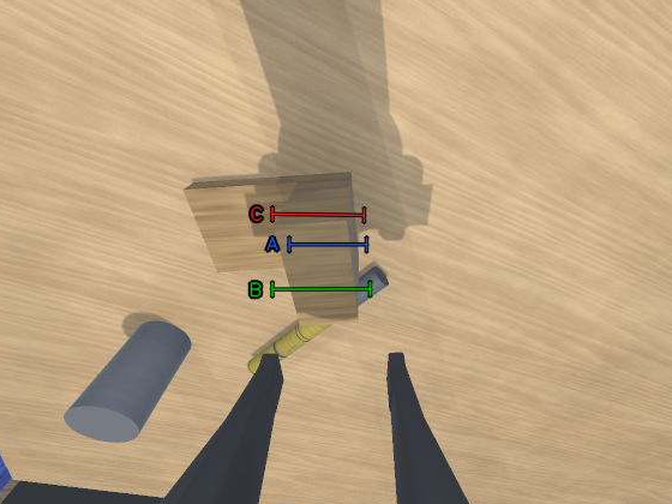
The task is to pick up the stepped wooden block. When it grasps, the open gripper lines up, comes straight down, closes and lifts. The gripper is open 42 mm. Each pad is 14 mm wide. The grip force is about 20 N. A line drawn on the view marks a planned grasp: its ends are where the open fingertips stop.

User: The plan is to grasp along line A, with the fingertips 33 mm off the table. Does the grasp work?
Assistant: Yes
